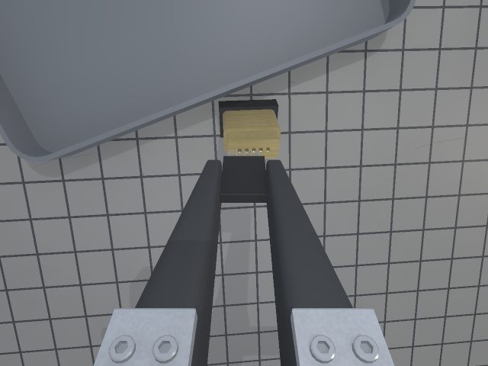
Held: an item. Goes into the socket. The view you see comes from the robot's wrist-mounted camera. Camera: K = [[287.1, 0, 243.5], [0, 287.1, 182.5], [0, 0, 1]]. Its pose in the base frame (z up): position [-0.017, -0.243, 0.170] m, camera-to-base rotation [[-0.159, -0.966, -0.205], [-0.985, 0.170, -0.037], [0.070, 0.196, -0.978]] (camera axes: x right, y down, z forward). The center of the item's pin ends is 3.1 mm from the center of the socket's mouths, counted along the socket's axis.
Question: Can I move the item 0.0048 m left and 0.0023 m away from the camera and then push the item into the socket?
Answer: No. That move goes the wrong way. Tilt the item's rear end 4° right and 3° away from the camera, pivoting on its leading end. Move the item 0.0048 m right and 0.0023 m away from the camera. Then slide it straight in.
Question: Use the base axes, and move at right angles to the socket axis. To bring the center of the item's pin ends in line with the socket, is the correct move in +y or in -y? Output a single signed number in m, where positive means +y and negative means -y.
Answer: -0.0049
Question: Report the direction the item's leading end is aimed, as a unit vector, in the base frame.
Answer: [0.43, -0.13, -0.89]
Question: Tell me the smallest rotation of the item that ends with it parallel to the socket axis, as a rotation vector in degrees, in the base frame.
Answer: [4, -3, 2]
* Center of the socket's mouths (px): (253, 149)
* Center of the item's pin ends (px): (243, 151)
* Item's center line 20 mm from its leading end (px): (243, 176)
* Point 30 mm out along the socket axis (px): (261, 190)
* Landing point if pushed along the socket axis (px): (243, 147)
